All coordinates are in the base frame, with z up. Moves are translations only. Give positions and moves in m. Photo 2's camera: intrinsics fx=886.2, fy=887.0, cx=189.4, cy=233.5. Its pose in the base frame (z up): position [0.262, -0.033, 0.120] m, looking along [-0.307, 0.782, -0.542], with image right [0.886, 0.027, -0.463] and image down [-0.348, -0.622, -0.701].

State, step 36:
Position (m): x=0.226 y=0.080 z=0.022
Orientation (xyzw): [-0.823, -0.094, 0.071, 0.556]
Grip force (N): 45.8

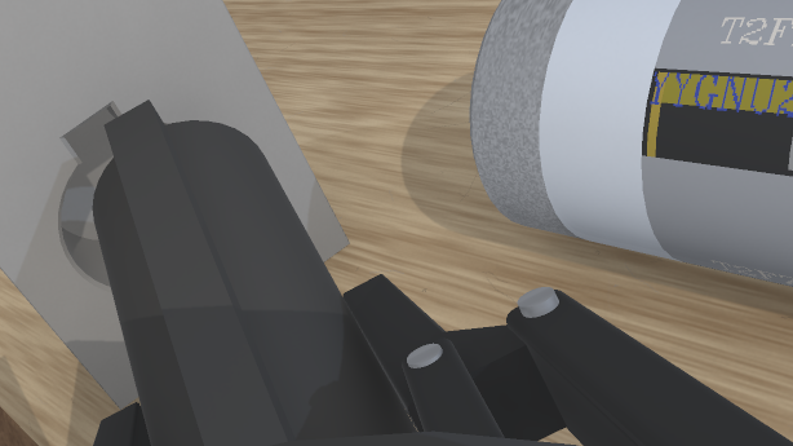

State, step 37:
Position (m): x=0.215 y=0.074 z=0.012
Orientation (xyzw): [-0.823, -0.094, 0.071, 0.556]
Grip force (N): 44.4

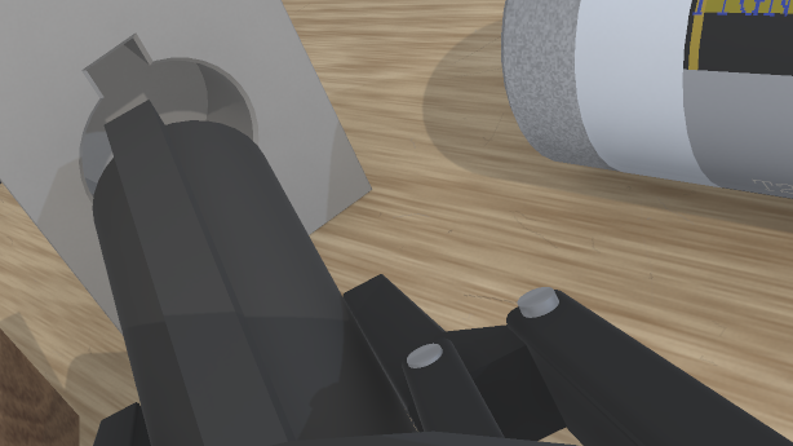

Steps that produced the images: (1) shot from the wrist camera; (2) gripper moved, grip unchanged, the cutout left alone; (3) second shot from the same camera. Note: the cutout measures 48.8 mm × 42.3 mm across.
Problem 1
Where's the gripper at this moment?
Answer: x=0.215 y=0.074 z=0.012

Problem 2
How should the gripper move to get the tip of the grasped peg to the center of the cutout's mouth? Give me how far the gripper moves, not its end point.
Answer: x=-0.001 y=0.014 z=0.004

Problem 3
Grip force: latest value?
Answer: 44.4 N

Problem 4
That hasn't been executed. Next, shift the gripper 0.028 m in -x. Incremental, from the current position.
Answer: x=-0.028 y=0.000 z=0.000
